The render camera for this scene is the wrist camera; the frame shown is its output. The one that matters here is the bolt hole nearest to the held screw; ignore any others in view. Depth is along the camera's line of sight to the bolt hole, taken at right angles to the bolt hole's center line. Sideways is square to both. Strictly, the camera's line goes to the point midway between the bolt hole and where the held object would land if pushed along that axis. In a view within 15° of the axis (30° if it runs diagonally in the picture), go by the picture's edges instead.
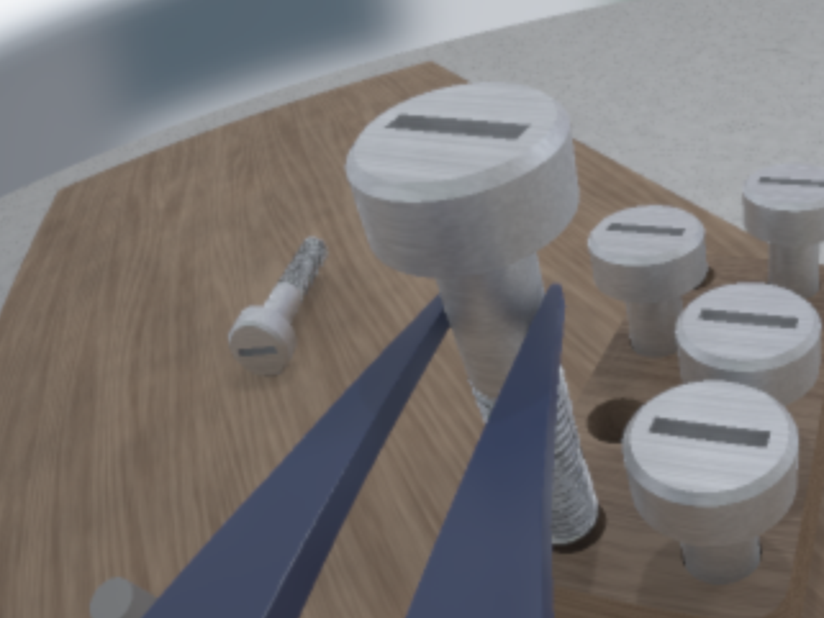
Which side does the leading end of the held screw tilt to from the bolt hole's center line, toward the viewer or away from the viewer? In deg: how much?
Away, 7°

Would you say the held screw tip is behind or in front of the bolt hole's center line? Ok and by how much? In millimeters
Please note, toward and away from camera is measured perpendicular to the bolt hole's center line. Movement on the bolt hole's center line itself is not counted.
In front, 2.0 mm

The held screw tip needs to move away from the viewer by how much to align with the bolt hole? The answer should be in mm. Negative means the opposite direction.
2.0

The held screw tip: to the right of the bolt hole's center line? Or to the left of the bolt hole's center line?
Left

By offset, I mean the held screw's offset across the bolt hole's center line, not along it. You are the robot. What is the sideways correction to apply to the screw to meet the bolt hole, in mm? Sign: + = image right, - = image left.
+1.1 mm

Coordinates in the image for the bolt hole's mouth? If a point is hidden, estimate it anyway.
(569, 523)

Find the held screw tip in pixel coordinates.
(561, 513)

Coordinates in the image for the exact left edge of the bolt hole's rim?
(533, 533)

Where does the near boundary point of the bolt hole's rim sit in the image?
(579, 551)

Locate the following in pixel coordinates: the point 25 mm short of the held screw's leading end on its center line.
(542, 458)

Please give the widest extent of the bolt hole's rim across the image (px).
75 px

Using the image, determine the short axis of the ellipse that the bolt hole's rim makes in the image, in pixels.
57 px

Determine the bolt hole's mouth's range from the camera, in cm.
20.0 cm

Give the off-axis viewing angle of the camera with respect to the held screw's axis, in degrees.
34°

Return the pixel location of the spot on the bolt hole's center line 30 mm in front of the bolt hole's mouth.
(545, 448)

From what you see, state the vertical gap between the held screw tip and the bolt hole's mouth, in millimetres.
7.3 mm

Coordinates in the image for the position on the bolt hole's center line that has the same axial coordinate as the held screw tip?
(563, 506)

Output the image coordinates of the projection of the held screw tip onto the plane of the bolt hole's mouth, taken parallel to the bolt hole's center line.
(567, 529)

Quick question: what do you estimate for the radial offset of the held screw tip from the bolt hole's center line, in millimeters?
2.2 mm
